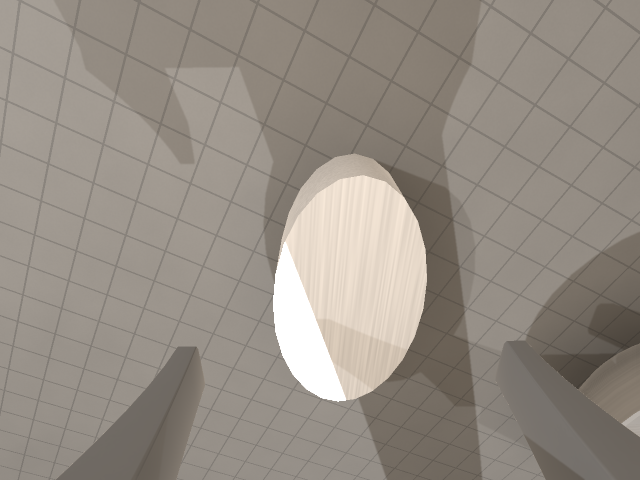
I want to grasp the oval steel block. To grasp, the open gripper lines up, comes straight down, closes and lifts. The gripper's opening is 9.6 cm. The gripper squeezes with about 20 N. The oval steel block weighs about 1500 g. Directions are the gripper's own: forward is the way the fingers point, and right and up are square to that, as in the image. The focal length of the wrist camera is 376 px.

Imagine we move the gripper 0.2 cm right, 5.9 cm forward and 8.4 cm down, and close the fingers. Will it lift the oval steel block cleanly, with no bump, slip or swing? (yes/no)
no
